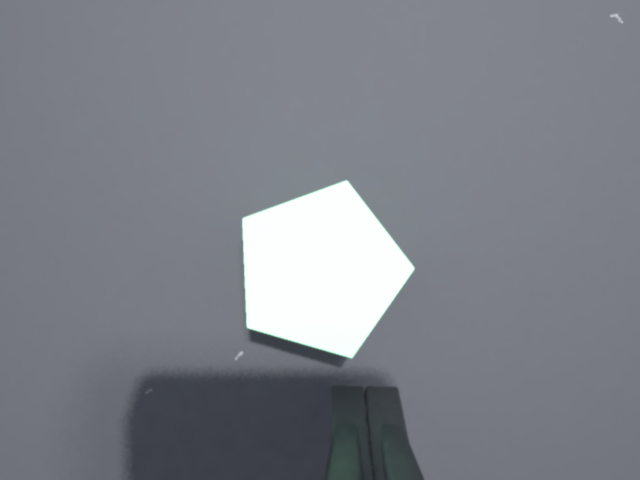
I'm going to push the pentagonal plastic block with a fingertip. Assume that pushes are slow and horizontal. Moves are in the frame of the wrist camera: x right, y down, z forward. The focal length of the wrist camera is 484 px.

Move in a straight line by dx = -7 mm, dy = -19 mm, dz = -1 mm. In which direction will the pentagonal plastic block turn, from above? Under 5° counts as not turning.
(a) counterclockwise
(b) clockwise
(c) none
c

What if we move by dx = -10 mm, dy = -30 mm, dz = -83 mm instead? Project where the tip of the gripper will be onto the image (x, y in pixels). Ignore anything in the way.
(341, 362)
